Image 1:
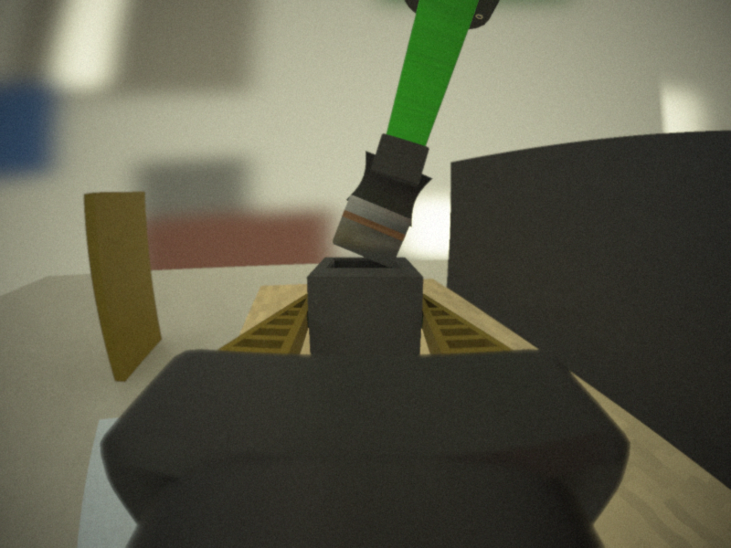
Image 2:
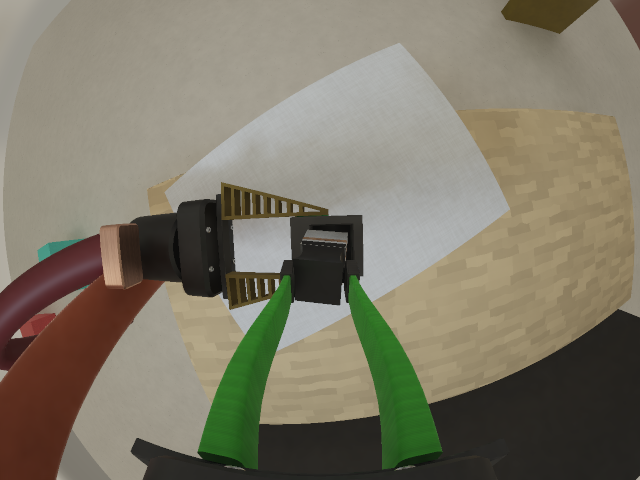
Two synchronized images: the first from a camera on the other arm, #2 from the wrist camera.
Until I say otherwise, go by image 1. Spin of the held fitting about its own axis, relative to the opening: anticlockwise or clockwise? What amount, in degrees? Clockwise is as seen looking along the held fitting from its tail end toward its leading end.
5° clockwise
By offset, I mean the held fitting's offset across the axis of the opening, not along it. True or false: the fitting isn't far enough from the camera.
True
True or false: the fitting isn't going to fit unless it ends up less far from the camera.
False
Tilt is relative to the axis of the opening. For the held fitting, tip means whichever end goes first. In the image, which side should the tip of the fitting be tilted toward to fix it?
Right
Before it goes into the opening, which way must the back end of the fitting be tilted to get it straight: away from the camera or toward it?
The back end must be tilted 8° away from the camera.
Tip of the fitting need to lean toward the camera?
Yes
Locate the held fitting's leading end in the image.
(364, 249)
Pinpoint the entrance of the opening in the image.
(363, 262)
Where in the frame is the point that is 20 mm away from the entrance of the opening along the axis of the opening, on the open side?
(363, 222)
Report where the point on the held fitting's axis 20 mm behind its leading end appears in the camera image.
(380, 211)
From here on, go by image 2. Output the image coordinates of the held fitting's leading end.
(327, 248)
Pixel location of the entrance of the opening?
(332, 246)
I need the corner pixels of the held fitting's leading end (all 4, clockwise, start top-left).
(308, 229), (347, 232), (344, 265), (309, 262)
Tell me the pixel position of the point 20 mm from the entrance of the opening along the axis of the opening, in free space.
(332, 249)
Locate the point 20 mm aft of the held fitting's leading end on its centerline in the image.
(323, 262)
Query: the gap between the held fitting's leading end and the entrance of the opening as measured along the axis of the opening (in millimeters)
6.9
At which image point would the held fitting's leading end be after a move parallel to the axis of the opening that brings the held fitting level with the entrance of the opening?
(327, 247)
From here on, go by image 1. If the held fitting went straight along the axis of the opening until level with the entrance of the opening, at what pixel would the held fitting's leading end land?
(364, 263)
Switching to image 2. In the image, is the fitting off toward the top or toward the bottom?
Bottom
